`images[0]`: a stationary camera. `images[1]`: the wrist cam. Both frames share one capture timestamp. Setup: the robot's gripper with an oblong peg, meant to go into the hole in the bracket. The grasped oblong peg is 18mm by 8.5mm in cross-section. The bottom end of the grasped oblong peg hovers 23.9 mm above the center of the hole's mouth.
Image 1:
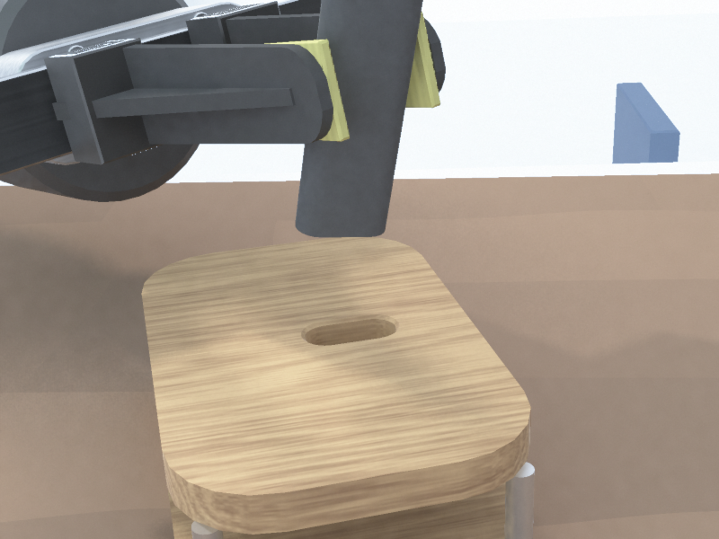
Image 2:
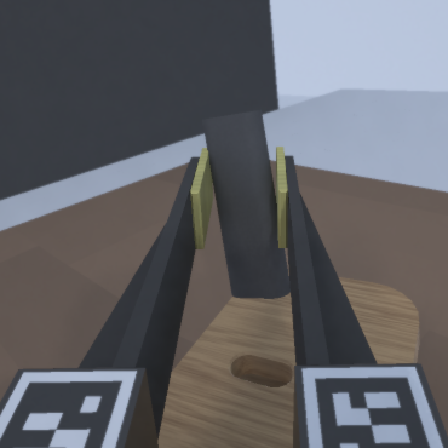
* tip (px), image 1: [340, 226]
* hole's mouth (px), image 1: [350, 329]
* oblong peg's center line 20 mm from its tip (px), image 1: [353, 132]
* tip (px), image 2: [261, 291]
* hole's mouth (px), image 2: [260, 368]
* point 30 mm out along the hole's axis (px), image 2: [251, 276]
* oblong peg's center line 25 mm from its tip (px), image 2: [246, 205]
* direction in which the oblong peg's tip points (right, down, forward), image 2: [0.16, 0.99, 0.03]
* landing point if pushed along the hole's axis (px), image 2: [268, 363]
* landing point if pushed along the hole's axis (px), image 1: [346, 335]
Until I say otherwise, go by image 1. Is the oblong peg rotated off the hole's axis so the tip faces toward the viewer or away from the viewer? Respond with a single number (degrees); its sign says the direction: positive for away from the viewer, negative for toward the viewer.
6.3
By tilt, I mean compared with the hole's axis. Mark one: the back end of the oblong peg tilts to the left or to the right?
right
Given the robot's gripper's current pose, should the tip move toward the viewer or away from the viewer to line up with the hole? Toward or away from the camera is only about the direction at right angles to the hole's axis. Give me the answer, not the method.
away
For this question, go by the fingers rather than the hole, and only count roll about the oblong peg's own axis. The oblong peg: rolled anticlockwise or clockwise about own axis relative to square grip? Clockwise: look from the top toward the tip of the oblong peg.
clockwise
